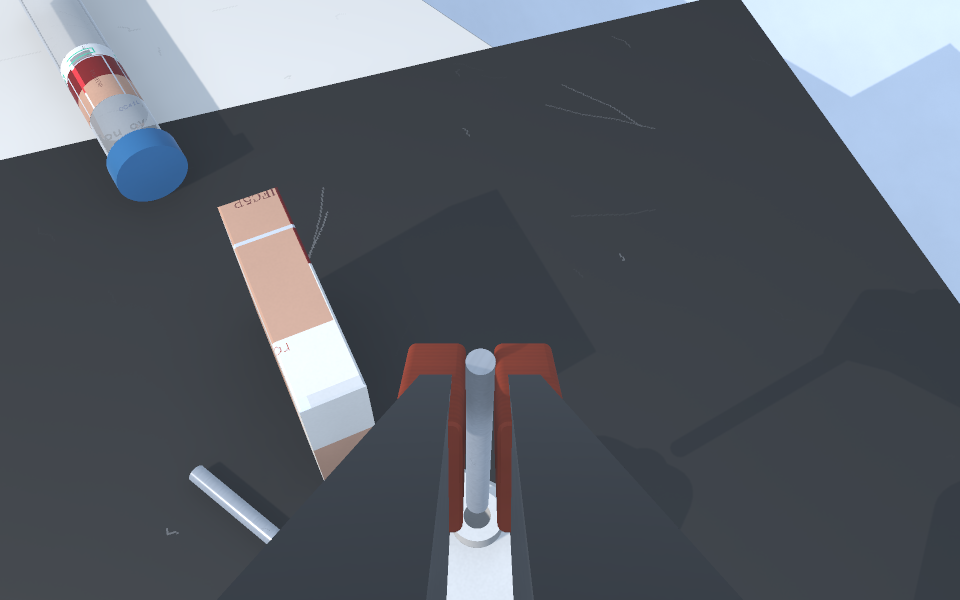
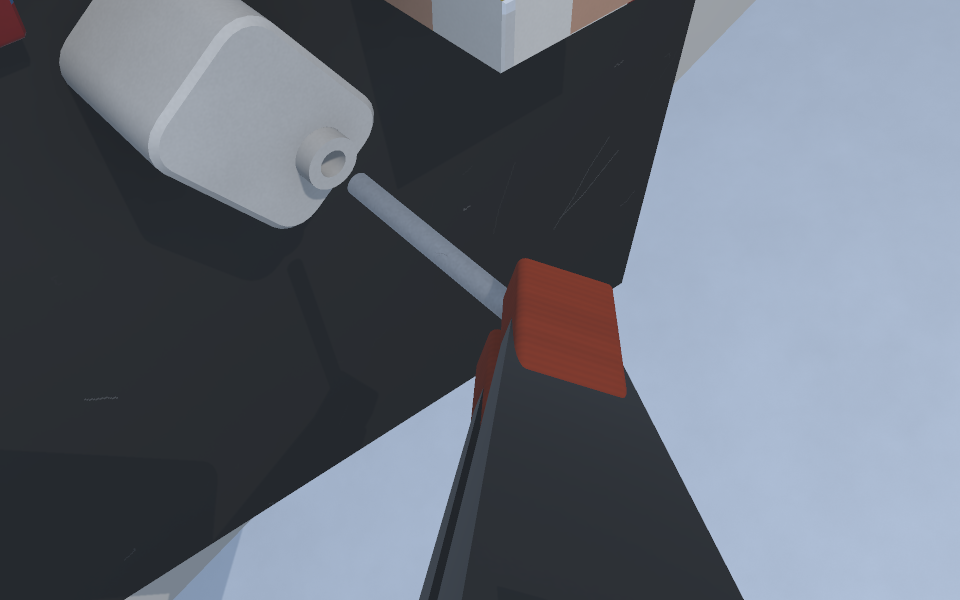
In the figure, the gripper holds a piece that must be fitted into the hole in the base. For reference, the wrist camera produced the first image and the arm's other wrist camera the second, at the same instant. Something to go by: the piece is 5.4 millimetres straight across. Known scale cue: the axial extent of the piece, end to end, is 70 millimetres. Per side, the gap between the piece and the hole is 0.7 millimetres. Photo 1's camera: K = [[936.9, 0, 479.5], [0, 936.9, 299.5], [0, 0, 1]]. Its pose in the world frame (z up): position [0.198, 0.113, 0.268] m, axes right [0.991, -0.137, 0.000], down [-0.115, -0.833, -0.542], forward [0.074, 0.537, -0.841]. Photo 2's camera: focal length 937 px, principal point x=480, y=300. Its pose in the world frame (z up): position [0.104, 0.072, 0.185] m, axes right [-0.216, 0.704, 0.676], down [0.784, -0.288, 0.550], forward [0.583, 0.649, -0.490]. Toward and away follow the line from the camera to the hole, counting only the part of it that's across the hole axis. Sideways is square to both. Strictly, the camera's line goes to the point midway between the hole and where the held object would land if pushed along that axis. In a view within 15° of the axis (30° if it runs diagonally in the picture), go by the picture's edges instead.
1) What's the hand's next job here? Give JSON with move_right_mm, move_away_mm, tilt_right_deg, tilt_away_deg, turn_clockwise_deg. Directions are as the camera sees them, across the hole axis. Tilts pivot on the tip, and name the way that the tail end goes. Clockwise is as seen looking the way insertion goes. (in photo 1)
{"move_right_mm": -0.1, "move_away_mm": 0.0, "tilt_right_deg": -1, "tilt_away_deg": 0, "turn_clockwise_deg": 0}
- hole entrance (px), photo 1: x=477, y=515
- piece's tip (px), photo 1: x=477, y=502
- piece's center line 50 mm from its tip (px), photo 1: x=479, y=410
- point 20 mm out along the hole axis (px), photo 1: x=477, y=485
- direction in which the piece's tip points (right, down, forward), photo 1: [-0.01, 0.54, 0.84]
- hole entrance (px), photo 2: x=333, y=163
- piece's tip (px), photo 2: x=357, y=183
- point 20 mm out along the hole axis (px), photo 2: x=389, y=209
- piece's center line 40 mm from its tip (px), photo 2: x=481, y=284
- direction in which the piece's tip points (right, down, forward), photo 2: [-0.67, -0.56, 0.48]
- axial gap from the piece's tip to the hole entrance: 8.8 mm
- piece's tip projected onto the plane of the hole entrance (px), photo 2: x=333, y=164
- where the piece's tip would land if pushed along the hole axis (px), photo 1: x=477, y=515
